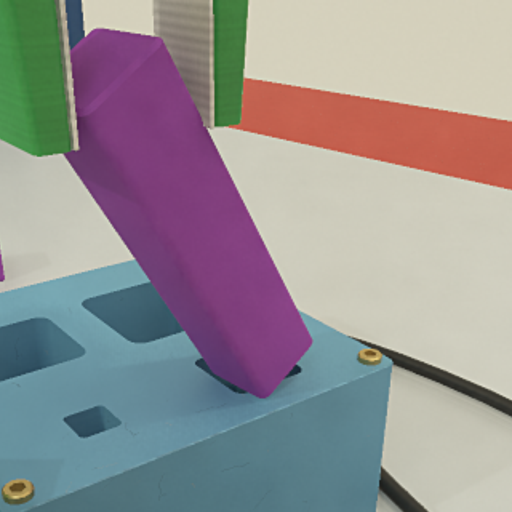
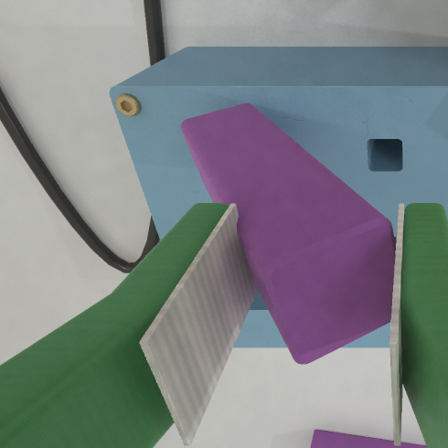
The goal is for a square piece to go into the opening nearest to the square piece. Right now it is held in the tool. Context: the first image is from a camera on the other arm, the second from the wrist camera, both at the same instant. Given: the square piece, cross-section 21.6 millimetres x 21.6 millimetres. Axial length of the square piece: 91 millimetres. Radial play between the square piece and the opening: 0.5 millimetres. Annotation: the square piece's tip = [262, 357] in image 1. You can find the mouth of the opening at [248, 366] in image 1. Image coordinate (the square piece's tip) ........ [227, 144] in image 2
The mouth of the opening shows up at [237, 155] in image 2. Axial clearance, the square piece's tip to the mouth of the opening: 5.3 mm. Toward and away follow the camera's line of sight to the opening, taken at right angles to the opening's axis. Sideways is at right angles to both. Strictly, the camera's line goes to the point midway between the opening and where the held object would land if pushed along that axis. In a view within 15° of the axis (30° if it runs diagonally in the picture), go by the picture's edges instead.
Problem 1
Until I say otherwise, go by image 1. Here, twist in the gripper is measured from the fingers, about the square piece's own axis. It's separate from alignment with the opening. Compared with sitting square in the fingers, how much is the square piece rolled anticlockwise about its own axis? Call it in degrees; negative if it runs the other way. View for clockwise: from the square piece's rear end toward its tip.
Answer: 9
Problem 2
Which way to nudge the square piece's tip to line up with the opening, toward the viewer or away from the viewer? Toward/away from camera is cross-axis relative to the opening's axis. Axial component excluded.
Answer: away
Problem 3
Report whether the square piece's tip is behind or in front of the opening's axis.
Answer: in front
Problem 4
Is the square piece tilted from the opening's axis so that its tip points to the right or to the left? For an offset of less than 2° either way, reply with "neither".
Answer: right
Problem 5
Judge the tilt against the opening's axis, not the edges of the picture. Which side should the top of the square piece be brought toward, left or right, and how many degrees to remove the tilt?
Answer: Right, 21°
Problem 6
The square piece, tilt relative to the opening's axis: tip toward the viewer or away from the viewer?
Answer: away
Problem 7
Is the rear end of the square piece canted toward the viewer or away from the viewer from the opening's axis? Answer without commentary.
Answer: toward
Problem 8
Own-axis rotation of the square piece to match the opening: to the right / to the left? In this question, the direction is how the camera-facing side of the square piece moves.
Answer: left
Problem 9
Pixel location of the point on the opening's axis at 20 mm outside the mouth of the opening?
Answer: [248, 299]
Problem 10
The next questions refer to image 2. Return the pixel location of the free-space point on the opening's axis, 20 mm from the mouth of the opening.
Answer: [215, 184]
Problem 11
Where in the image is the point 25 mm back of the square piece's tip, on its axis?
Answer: [247, 169]
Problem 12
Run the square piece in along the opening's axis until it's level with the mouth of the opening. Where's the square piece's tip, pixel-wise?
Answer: [233, 137]
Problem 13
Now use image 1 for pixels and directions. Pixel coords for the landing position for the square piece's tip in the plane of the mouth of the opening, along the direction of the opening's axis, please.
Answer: [262, 374]
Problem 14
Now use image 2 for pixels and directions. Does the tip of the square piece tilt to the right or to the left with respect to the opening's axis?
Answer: left
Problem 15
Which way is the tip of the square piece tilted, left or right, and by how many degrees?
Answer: Left, 19 degrees
